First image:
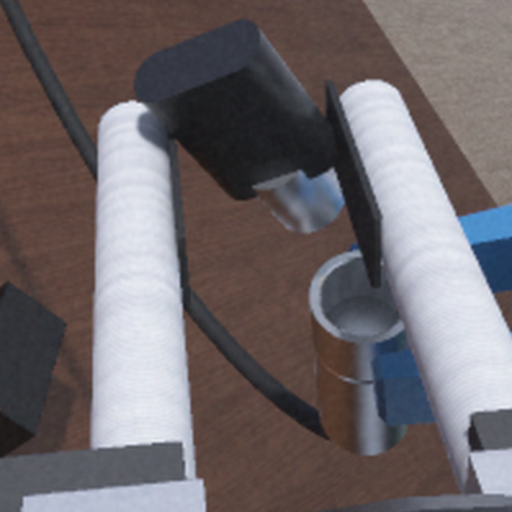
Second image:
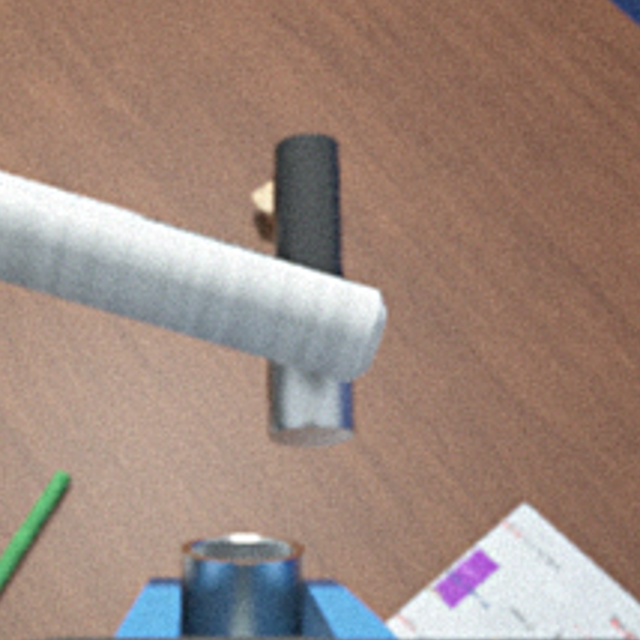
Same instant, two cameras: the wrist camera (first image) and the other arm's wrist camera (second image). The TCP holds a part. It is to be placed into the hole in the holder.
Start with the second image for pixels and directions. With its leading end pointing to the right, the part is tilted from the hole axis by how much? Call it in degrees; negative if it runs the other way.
3
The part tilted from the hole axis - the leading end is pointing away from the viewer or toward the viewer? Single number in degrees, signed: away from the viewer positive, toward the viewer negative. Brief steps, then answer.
If it were straight, the part would be seen about 83° from end-on
It's seen about 105° from end-on
Its tail end leans 105 - 83 = 22° away from the viewer, so its leading end points toward the viewer
=> -22
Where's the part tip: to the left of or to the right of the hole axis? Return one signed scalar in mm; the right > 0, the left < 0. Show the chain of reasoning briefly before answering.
Leading end at [311, 437], hole at [242, 548]
Gap along the axis ≈ 15.1 mm
Pushed straight in, it lands at [307, 538]
Its miss has a component of 64.9 px to the right
Scale that way ≈ 6.83 px/mm
Offset = 64.9 / 6.83 = 9.5 mm
=> 9.5
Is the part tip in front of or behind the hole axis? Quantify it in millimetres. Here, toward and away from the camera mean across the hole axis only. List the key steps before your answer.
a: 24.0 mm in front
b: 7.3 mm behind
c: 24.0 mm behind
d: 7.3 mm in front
The second image: leading end at [311, 437], hole at [242, 548]
The first image: leading end at [311, 200], hole at [362, 295]
Let g be the gap along the axis, d the offset away from the second image's camera, and s the offset to the right in the second image
s ≈ 9.5 mm
In the second image it looks 16.3 mm out along the axis: 0.97 g + 0.23 d - 0.01 s = 16.3
In the first image it looks -8.2 mm across the axis (right is positive): -0.99 d - 0.1 s = -8.2
Solving: g = 15.2 mm, d = 7.3 mm
=> b
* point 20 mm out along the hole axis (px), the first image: [361, 227]
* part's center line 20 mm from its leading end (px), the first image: [258, 136]
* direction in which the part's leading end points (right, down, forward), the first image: [0.48, 0.59, 0.65]
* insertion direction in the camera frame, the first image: [0.12, 0.70, 0.70]
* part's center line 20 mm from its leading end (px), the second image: [308, 303]
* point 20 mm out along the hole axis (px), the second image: [245, 406]
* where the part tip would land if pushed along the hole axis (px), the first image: [315, 251]
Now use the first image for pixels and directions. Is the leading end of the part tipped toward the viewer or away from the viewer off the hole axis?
away
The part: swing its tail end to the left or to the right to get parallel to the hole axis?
right
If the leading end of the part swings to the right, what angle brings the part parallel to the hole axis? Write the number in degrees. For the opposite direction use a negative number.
-22
